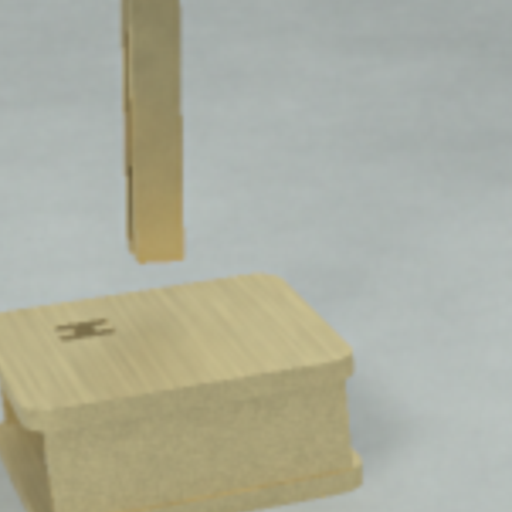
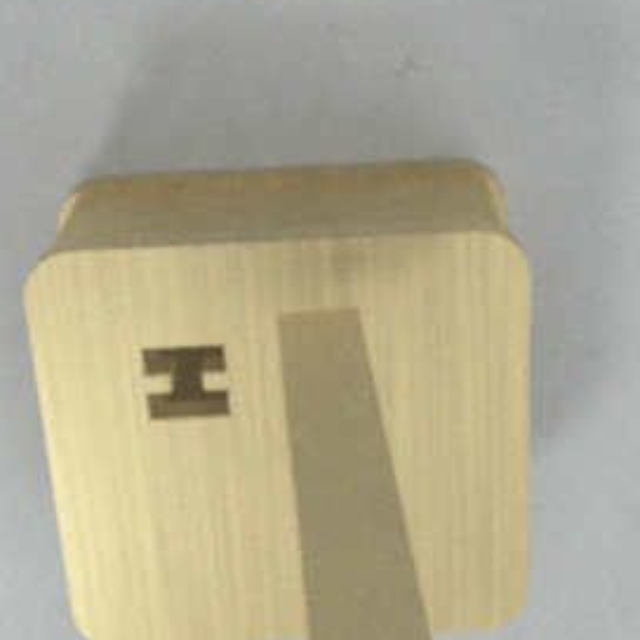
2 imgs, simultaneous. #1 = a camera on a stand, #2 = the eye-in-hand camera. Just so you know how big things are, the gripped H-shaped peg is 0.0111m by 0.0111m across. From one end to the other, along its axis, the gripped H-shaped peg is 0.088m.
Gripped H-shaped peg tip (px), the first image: [155, 256]
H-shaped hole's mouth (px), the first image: [84, 329]
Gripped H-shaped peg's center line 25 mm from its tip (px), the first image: [153, 152]
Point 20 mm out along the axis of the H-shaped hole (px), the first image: [72, 245]
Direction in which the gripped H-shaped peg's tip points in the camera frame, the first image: [-0.07, 0.91, 0.42]
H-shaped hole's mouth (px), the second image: [186, 383]
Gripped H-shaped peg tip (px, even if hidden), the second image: [319, 343]
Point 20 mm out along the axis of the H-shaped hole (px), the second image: [171, 456]
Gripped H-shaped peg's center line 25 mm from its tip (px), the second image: [336, 446]
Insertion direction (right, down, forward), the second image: [-0.04, -0.38, 0.92]
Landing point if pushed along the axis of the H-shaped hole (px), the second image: [320, 307]
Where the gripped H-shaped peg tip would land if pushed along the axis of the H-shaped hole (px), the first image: [160, 301]
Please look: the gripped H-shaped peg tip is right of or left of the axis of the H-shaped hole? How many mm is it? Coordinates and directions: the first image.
18.3 mm right
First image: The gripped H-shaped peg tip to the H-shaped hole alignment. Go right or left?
Left
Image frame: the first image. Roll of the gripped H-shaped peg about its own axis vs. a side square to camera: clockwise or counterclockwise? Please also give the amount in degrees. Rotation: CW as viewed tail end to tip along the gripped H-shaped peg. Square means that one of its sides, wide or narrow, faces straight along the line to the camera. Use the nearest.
Can't tell exactly from this view: somewhere between 11 degrees clockwise and 22 degrees counterclockwise. A closer look or another angle would help.
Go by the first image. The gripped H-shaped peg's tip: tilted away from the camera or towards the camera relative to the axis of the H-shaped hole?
Away
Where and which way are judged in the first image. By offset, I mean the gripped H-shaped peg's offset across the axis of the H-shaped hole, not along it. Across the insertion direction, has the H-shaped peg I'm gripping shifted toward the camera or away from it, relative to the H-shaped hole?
It has shifted away from the camera.
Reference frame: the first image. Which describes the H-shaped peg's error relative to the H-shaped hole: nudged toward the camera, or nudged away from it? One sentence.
It's nudged away from the camera.
